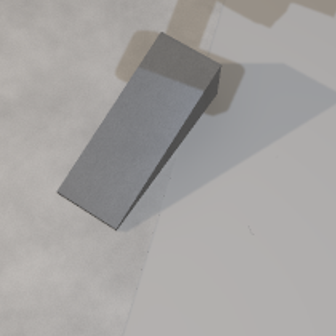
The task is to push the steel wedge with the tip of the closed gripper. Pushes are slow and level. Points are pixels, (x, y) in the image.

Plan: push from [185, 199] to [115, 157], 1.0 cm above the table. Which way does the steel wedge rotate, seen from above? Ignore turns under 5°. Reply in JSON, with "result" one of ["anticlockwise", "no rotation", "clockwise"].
{"result": "clockwise"}
